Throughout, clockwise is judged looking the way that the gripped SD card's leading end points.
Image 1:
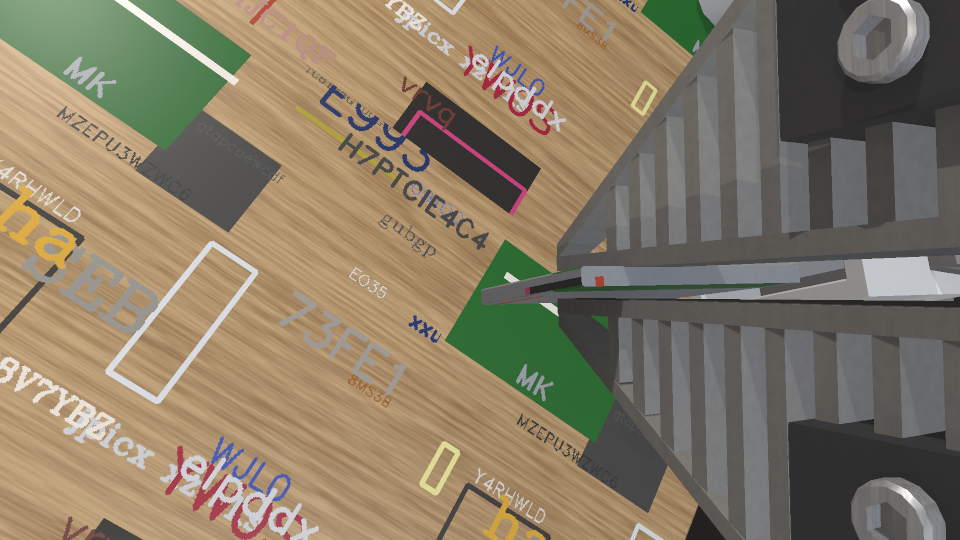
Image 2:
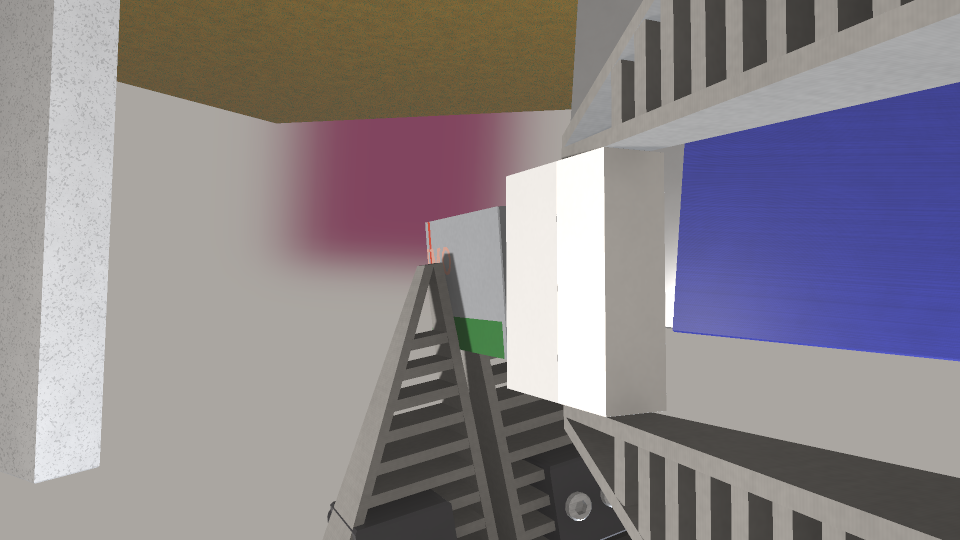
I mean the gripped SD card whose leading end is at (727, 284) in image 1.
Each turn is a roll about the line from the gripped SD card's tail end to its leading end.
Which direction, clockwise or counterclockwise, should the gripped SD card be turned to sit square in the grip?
clockwise
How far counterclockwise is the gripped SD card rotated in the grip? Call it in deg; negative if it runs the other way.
5.5
